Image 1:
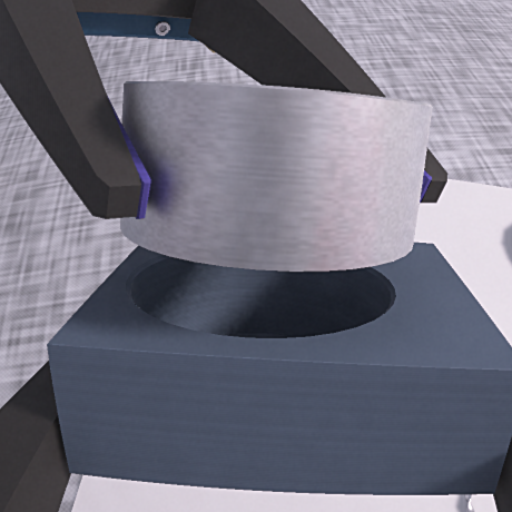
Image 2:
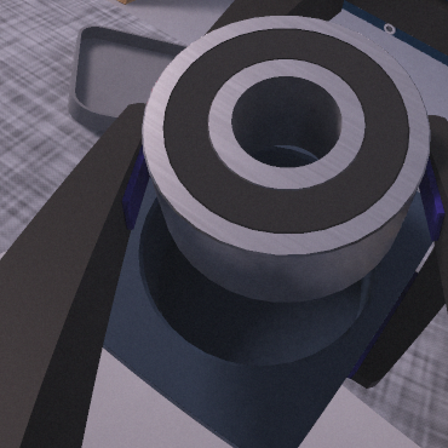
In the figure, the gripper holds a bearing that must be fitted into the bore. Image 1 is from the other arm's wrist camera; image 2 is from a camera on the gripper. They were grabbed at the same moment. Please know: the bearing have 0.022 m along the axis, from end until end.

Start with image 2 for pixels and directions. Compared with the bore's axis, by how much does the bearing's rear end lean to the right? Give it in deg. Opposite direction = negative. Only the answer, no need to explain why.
-1
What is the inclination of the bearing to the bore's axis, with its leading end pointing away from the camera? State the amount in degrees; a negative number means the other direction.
0
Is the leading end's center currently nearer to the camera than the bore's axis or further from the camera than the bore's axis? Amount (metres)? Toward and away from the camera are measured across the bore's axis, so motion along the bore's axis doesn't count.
0.0082 m further
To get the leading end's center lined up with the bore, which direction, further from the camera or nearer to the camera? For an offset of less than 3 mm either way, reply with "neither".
nearer
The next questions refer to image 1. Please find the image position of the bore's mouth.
(261, 280)
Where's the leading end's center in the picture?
(267, 225)
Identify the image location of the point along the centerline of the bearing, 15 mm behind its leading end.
(274, 130)
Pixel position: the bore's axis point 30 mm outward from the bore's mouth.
(269, 111)
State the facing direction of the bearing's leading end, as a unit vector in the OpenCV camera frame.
[-0.10, 0.92, 0.37]
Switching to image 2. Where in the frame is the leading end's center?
(284, 184)
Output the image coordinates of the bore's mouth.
(260, 248)
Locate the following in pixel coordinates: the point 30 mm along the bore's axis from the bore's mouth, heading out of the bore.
(261, 176)
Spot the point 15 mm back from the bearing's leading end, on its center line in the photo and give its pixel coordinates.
(285, 141)
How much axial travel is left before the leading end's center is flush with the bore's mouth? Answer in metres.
0.0125 m
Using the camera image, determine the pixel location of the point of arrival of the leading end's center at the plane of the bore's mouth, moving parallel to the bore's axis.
(281, 213)
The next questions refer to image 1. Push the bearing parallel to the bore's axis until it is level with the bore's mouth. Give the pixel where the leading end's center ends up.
(264, 298)
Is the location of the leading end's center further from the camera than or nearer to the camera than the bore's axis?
nearer
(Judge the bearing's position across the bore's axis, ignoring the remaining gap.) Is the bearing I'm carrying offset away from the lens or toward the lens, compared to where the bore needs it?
It's offset toward the lens.
